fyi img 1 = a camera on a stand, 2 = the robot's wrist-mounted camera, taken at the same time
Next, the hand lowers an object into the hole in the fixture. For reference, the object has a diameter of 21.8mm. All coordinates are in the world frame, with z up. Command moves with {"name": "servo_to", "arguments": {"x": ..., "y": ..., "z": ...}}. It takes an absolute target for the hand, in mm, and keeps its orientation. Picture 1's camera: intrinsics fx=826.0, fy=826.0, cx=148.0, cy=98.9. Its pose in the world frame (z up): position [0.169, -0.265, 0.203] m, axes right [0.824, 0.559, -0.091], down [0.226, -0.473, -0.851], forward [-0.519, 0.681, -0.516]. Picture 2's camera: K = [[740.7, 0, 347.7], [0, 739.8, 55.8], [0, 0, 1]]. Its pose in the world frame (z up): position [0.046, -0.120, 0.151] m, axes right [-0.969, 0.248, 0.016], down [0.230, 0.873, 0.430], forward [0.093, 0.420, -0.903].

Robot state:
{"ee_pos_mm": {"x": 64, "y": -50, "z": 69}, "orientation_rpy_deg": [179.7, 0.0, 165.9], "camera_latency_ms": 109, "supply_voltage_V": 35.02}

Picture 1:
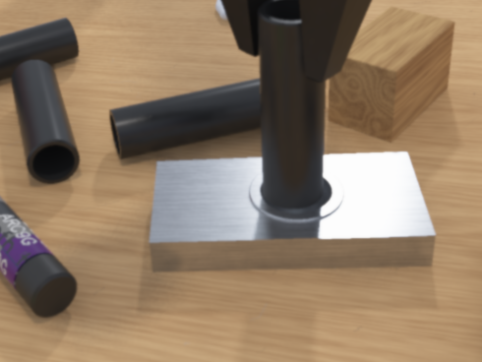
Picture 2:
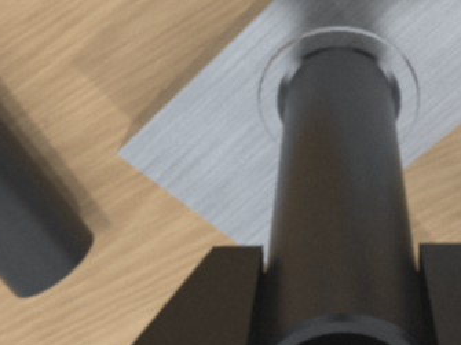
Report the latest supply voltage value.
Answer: 35.02 V
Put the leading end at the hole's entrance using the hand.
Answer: {"name": "servo_to", "arguments": {"x": 65, "y": -48, "z": 68}}
